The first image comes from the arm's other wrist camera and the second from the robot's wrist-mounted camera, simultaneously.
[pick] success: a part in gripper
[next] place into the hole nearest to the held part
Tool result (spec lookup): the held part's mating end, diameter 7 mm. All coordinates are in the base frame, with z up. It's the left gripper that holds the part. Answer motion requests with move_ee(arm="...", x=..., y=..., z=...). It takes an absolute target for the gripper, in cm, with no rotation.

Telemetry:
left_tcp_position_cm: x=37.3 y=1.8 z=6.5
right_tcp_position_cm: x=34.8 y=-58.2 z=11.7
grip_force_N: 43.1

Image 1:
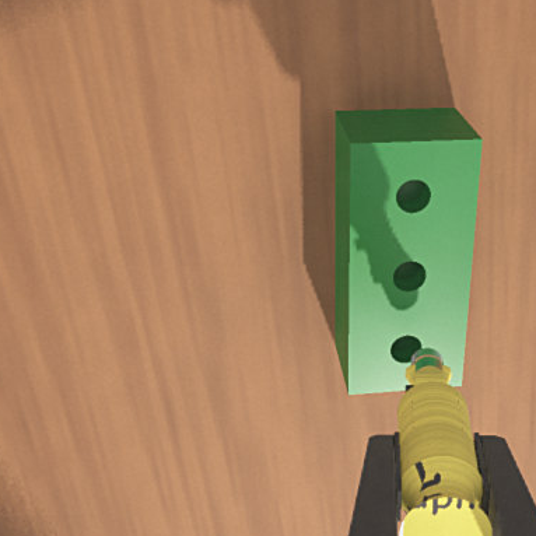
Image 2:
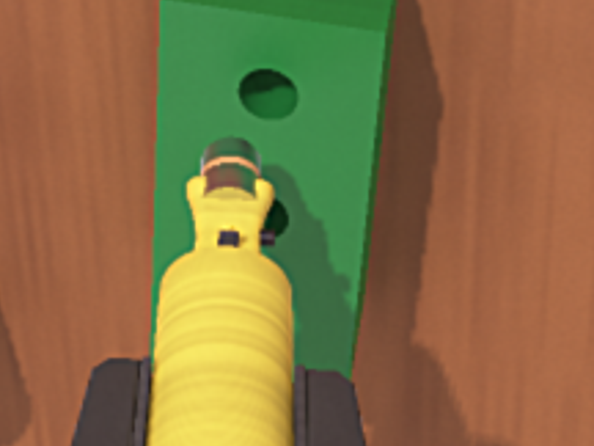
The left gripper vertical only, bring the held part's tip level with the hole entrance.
move_ee(arm="left", x=37.3, y=1.8, z=5.5)
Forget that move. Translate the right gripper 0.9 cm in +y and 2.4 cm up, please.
move_ee(arm="right", x=34.8, y=-57.3, z=14.1)
